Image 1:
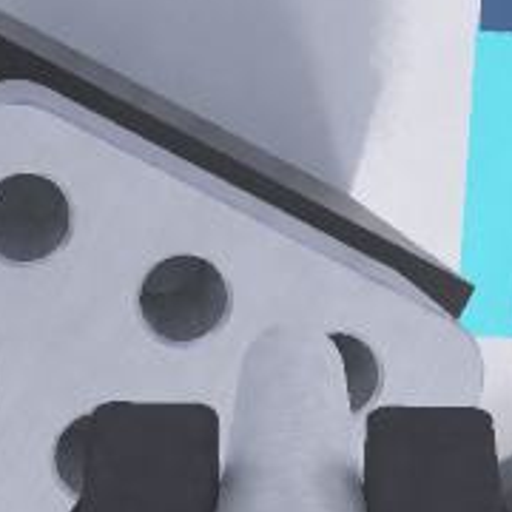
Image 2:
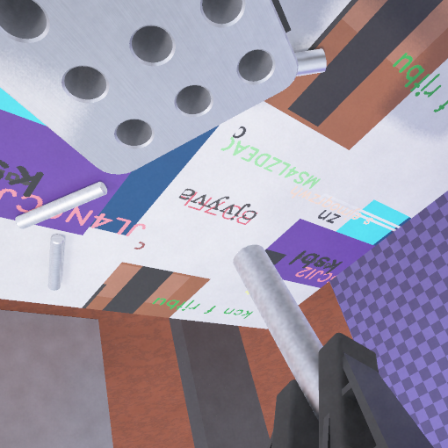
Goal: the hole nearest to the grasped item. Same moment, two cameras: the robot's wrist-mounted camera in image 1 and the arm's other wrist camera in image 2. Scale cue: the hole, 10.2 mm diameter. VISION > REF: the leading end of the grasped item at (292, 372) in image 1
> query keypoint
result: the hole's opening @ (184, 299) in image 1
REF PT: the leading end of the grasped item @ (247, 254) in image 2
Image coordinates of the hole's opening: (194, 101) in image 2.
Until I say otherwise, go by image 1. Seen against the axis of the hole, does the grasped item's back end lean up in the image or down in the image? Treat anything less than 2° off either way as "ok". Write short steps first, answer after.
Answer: Tip at (292, 372)
30 mm back along its center line: (291, 468)
If it were straight, that would be at (374, 495)
The difference has a component of 29.2 px up in the image
At about 15.36 px/mm, that's 29.2 / 15.36 = 1.9 mm
Its back end leans asin(1.9 / 30) = 4° that way, so its tip points down in the image
=> Up
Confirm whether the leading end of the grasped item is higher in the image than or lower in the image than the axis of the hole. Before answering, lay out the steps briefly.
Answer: Tip at (292, 372), hole at (184, 299)
Gap along the axis ≈ 52.5 mm
Pushed straight in, it lands at (213, 252)
Its miss has a component of 45.5 px up in the image
Scale that way ≈ 8.52 px/mm
Offset = 45.5 / 8.52 = 5.3 mm
=> Higher
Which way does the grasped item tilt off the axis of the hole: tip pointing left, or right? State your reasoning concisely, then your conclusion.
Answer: Tip at (292, 372)
30 mm back along its center line: (291, 468)
If it were straight, that would be at (374, 495)
The difference has a component of 81.6 px left
At about 15.39 px/mm, that's 81.6 / 15.39 = 5.3 mm
Its back end leans asin(5.3 / 30) = 10° that way, so its tip points right
=> Right
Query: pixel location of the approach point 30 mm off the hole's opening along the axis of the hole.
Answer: (217, 366)
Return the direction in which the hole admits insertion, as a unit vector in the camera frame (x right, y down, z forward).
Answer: [-0.15, -0.06, 0.99]
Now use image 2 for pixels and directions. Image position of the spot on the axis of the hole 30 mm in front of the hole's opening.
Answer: (217, 175)
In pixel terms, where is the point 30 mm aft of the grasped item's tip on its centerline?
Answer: (302, 350)
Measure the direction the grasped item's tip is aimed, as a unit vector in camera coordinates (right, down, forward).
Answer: [-0.46, -0.71, 0.54]
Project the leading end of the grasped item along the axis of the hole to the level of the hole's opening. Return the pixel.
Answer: (203, 116)
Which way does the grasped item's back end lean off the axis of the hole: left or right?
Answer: Right
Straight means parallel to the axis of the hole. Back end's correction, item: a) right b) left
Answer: b
